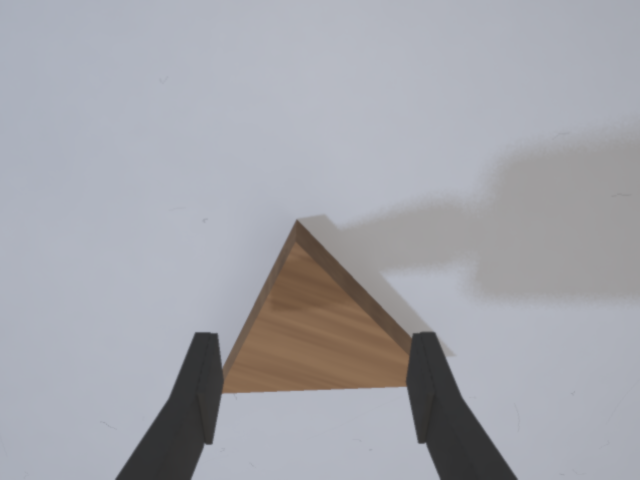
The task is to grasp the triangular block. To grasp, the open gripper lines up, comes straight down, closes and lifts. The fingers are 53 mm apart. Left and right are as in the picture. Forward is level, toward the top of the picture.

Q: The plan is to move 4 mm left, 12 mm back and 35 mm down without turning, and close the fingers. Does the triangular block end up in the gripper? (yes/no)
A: no

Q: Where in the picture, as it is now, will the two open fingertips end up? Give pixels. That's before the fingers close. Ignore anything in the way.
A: [229, 310] and [379, 310]

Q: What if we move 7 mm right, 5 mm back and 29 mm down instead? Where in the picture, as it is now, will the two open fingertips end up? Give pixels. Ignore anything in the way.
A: [255, 304] and [413, 304]

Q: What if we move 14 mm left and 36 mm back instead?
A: [189, 438] and [355, 437]

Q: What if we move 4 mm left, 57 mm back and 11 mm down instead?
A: [230, 449] and [378, 448]

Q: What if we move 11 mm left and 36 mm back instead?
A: [197, 438] and [363, 437]

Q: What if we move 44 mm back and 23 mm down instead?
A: [243, 399] and [387, 398]
